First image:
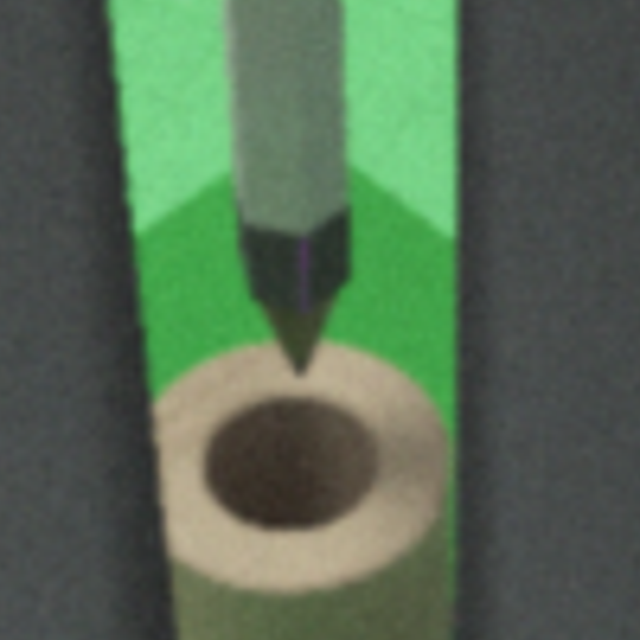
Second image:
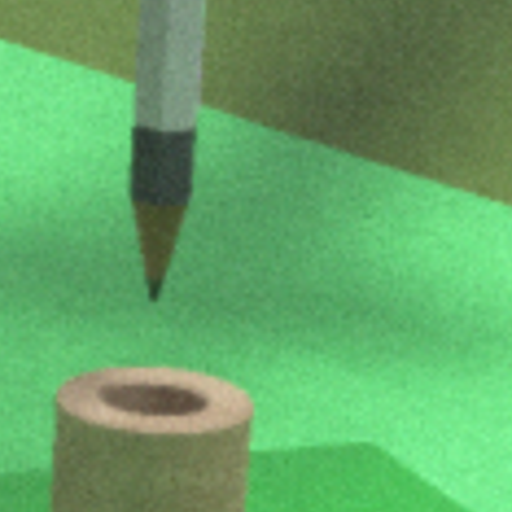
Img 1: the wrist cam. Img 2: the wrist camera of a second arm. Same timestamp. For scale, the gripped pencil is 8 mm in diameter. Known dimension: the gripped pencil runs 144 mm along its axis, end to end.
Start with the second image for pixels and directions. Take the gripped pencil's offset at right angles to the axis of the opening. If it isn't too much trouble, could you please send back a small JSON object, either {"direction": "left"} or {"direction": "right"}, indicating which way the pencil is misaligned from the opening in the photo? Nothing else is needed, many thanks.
{"direction": "left"}

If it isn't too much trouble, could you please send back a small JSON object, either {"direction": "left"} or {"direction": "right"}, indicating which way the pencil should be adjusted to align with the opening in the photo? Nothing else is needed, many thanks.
{"direction": "right"}

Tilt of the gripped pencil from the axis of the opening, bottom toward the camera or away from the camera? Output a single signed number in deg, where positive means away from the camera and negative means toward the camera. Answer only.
0
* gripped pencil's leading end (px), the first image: (300, 373)
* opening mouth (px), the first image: (291, 459)
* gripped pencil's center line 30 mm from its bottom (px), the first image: (286, 94)
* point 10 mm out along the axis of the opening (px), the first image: (286, 380)
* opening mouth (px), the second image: (154, 397)
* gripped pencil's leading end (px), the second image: (153, 301)
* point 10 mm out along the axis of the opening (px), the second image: (160, 313)
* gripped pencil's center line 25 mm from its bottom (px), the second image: (167, 80)
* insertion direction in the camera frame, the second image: [-0.06, 0.87, 0.50]
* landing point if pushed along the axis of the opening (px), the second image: (147, 395)
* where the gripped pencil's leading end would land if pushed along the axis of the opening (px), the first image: (305, 462)
